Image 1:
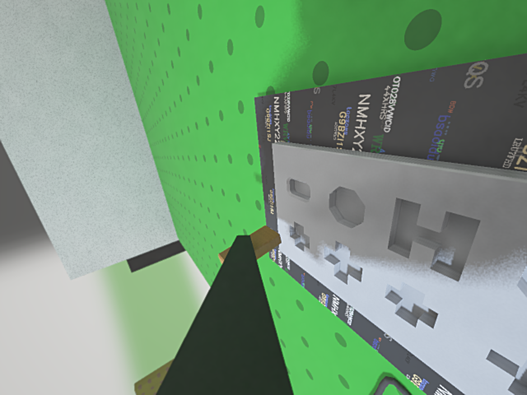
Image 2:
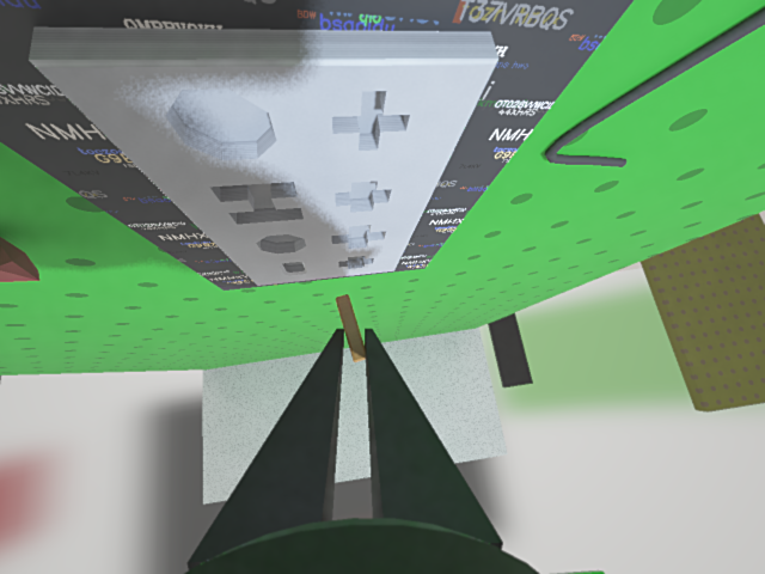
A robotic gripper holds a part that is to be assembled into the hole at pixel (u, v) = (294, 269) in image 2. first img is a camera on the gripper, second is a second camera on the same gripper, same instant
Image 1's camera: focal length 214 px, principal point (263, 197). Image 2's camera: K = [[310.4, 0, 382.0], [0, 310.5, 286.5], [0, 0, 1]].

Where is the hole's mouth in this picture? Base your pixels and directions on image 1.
(297, 189)

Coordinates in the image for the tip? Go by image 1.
(273, 233)

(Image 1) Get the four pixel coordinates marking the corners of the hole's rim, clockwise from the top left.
(287, 178), (308, 185), (308, 201), (288, 193)

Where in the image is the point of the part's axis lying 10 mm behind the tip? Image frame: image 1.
(260, 241)

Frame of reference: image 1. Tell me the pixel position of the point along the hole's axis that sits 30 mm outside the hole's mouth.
(257, 204)

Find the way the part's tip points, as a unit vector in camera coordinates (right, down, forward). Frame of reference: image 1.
[0.80, -0.43, 0.42]

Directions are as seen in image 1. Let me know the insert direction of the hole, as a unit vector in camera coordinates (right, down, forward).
[0.83, -0.29, 0.48]

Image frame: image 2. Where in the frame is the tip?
(342, 298)

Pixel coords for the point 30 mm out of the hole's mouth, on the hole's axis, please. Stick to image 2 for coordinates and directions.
(298, 322)

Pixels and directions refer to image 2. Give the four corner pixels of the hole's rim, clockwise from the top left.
(281, 264), (301, 262), (305, 273), (287, 275)

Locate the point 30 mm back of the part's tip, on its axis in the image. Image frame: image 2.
(357, 350)

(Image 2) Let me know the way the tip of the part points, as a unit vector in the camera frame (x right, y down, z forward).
[-0.31, -0.92, 0.23]

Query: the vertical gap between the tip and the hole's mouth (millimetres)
20 mm

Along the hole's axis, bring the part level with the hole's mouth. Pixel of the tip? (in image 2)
(338, 265)

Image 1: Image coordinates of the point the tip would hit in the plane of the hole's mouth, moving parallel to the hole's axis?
(296, 222)

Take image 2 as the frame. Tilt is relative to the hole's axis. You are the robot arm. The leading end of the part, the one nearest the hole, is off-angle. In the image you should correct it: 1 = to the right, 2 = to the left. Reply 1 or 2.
1

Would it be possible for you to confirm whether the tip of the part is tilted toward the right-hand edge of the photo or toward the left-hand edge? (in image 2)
It is tilted toward the left-hand edge.

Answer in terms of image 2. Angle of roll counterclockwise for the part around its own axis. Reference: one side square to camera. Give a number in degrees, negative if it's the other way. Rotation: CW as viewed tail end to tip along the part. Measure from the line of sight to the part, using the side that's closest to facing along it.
-2

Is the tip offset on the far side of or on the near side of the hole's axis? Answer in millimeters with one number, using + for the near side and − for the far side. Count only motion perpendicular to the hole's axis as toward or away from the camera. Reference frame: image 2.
0

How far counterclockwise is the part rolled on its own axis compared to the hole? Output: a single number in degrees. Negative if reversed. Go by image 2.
2

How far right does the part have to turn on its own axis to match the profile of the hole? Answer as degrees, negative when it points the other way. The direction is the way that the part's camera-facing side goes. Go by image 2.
2

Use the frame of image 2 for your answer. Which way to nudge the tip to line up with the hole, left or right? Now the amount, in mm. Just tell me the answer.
left, 24 mm

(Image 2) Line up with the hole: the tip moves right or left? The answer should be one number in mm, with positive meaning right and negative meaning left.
-24
